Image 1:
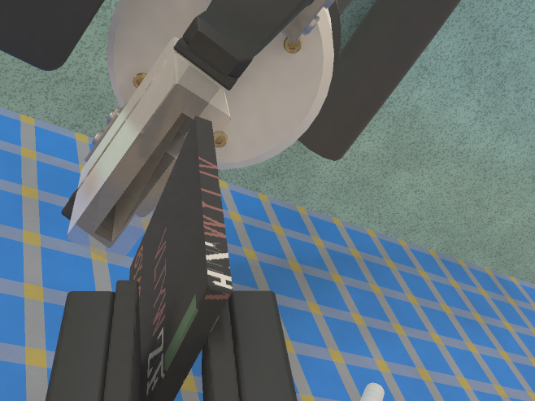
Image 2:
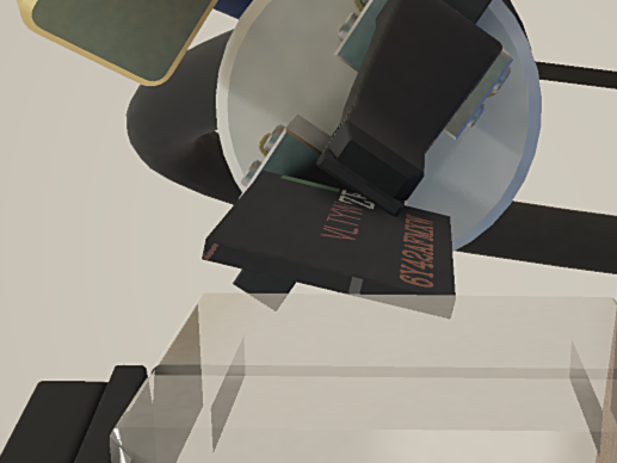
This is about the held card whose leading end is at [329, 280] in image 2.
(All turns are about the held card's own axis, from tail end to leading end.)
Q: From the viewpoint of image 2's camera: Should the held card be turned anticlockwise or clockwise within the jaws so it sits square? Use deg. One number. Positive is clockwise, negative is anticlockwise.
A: 20.7
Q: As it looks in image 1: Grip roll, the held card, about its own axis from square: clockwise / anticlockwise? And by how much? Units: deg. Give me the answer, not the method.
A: Clockwise, 20.7°
